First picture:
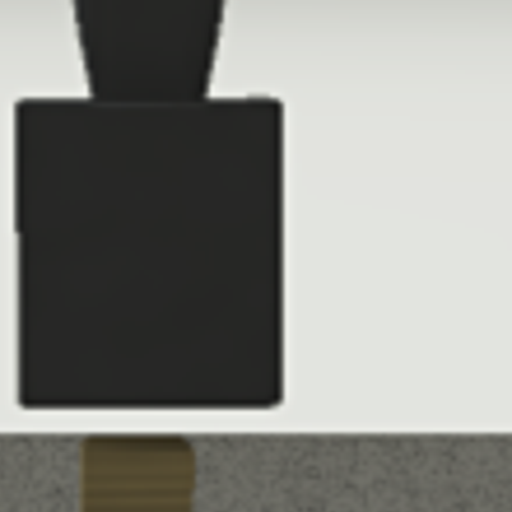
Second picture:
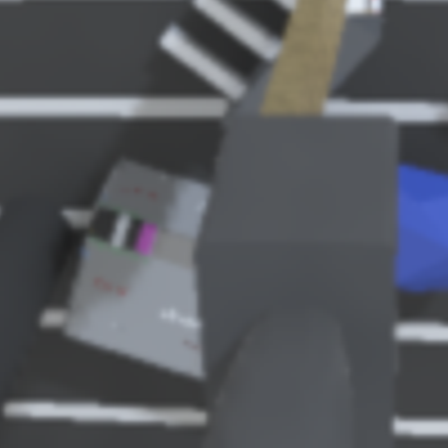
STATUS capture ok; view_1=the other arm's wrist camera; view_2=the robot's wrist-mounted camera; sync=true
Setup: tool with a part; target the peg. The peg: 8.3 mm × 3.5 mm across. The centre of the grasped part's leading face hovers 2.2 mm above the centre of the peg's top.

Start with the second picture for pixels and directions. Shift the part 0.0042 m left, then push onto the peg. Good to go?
No. Swing the part's tail end 2° left, pivoting on its leading end. Roll it 5° counterclockwise, as seen from its tail end. Then make that move, and slide it straight on.

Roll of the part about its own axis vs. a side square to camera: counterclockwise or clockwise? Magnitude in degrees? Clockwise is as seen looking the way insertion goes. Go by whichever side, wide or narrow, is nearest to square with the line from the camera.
Counterclockwise, 8°
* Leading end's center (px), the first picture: [149, 395]
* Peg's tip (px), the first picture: [136, 435]
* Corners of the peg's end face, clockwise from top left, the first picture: [90, 433], [179, 432], [181, 436], [92, 437]
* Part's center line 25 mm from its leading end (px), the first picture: [148, 60]
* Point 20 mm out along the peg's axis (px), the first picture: [136, 164]
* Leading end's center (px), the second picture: [315, 212]
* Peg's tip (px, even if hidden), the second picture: [272, 189]
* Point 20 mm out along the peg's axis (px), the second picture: [240, 310]
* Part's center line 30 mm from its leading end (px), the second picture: [289, 418]
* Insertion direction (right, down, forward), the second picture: [0.10, -0.57, 0.81]
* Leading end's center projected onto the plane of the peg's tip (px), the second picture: [317, 200]
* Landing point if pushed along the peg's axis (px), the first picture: [149, 425]
